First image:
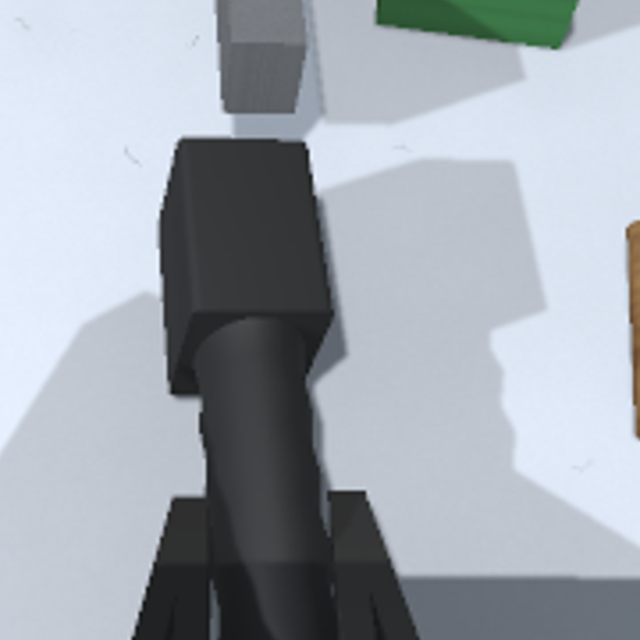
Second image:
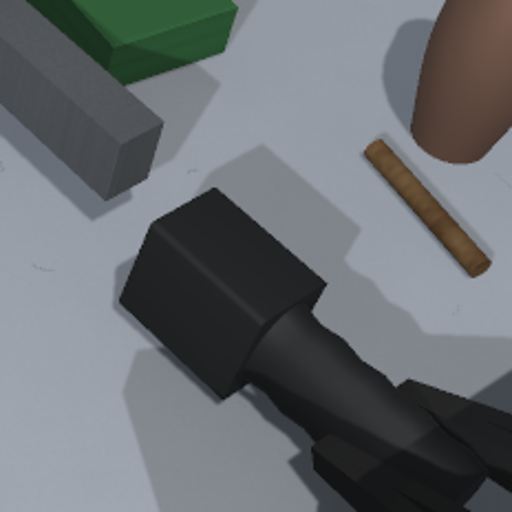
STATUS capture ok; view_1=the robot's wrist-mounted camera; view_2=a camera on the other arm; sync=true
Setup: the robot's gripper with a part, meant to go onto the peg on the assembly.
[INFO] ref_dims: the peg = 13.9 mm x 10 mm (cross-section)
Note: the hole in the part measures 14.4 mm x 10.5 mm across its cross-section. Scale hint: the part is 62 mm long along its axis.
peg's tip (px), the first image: (263, 79)
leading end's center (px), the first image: (230, 185)
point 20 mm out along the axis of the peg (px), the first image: (274, 200)
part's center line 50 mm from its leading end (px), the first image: (271, 570)
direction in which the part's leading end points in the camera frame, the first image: [-0.10, -0.79, 0.60]
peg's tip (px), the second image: (134, 162)
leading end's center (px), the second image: (166, 244)
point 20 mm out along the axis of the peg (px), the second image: (217, 236)
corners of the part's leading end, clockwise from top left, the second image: (150, 221), (217, 184), (180, 265), (115, 304)
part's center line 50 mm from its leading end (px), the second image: (396, 453)
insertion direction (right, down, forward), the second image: [-0.61, -0.65, 0.46]
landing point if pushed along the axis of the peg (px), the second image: (108, 191)
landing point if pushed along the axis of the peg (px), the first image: (224, 101)
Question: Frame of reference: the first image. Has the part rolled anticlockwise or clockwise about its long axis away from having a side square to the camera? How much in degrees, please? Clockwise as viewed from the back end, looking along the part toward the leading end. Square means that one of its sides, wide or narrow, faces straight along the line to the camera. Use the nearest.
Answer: clockwise, 14 deg
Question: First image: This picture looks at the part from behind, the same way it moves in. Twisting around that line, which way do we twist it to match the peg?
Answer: Counterclockwise.
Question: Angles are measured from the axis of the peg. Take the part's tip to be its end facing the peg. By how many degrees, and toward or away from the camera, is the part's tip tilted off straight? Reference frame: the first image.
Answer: 2 degrees, toward the camera.
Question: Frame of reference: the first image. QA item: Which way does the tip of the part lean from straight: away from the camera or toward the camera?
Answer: The tip leans 2° toward the camera.
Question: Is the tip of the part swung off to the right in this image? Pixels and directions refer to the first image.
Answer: No.
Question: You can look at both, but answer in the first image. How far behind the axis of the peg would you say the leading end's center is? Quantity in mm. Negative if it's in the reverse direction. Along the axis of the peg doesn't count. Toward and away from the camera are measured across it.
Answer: 3.8
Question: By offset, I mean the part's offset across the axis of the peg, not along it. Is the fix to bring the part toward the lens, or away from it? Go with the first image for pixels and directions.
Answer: Toward the lens, 3.8 mm.
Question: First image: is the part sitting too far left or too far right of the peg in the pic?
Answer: too far left
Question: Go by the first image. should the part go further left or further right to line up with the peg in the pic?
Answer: further right
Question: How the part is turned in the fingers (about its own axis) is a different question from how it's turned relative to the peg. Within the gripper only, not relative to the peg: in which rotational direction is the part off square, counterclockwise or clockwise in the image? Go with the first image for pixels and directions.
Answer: Clockwise
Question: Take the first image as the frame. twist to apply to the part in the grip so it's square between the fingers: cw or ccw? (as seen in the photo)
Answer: ccw
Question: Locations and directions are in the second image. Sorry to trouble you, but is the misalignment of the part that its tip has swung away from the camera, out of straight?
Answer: No
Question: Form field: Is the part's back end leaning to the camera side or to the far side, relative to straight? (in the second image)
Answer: The back end leans 3° to the far side.
